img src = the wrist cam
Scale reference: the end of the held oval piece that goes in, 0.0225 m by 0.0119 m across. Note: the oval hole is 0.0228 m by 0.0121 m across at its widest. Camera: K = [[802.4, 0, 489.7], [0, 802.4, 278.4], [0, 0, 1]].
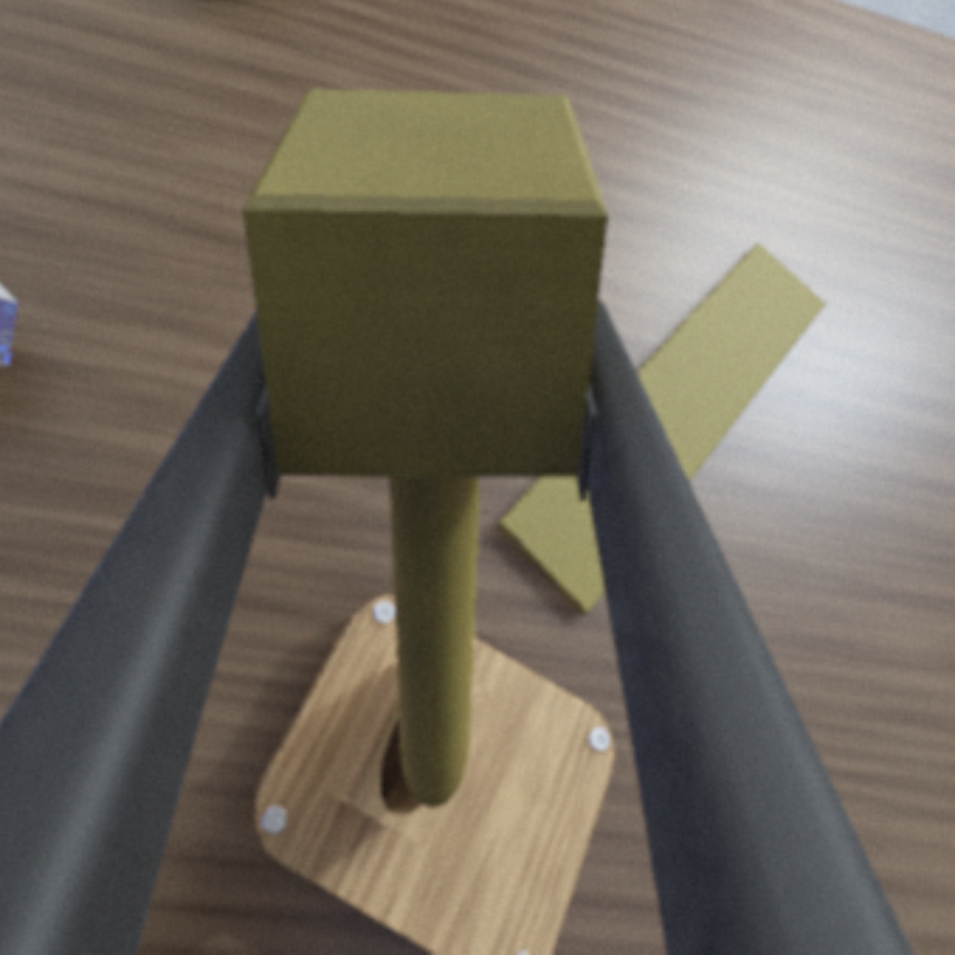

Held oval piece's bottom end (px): (435, 737)
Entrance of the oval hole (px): (423, 744)
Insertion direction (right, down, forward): [-0.28, 0.48, 0.83]
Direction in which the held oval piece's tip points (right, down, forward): [-0.03, 0.86, 0.51]
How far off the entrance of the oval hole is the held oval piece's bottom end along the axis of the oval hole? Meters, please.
Can't tell exactly when looking along the axis: about 0.0000 to 0.0140 m. A look from the side would help.
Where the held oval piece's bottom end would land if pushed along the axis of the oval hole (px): (426, 737)
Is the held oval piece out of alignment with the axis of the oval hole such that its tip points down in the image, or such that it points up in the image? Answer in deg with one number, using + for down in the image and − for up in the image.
29.7
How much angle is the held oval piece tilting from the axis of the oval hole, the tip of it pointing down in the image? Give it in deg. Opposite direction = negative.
29.7
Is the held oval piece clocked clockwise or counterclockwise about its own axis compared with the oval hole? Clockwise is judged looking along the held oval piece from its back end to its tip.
Counterclockwise
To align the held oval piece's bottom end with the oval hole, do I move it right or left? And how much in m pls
Left, 0.0005 m
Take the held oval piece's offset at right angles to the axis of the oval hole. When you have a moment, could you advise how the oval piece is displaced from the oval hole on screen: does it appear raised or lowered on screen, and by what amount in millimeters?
Raised, 1.1 mm
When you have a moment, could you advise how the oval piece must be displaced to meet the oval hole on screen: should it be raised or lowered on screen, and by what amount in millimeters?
Lowered, 1.1 mm
